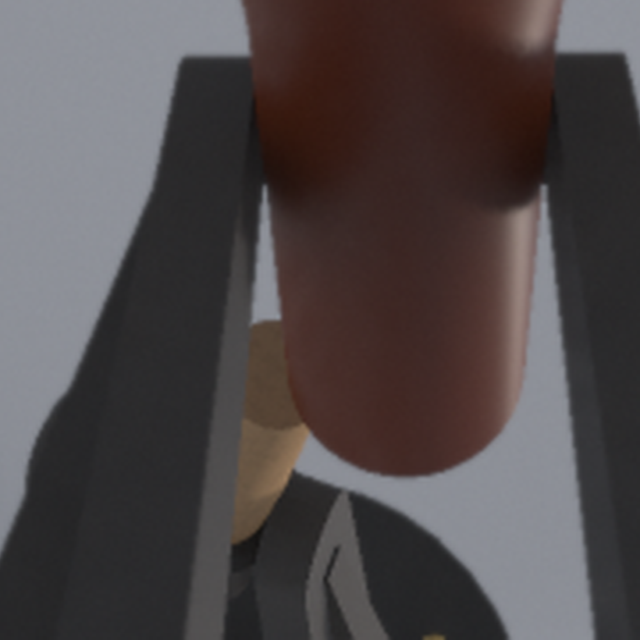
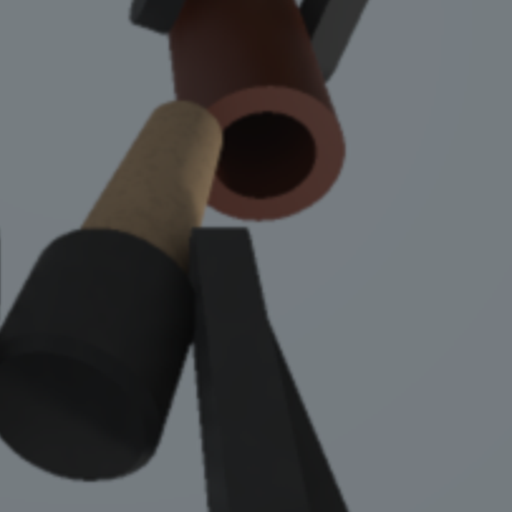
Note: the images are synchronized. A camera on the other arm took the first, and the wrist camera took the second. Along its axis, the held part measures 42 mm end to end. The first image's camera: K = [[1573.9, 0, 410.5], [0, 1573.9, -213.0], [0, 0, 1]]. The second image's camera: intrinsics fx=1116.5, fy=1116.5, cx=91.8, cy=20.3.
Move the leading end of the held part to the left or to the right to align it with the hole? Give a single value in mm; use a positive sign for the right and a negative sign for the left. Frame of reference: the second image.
+8.3

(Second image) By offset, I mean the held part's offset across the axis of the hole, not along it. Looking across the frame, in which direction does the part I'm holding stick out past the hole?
To the left.

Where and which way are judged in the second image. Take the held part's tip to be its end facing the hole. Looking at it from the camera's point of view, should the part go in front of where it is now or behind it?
behind

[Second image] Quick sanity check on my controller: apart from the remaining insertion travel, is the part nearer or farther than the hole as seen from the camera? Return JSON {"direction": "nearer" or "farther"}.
{"direction": "nearer"}

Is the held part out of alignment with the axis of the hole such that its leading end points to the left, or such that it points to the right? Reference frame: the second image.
Right

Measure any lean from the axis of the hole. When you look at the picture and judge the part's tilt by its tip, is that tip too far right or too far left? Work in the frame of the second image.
The tip is too far right.
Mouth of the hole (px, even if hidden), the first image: [405, 359]
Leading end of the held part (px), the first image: [276, 373]
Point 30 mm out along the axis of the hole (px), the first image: [407, 520]
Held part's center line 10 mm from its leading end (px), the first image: [251, 416]
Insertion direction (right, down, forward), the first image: [0.00, -0.73, -0.68]
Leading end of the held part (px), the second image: [184, 133]
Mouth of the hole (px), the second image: [263, 156]
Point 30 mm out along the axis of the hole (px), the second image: [308, 345]
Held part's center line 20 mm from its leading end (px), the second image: [137, 244]
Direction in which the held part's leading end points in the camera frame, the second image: [0.29, -0.44, 0.85]
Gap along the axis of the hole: 1.4 mm
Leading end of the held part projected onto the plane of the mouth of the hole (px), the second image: [183, 127]
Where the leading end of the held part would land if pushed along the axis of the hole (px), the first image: [275, 364]
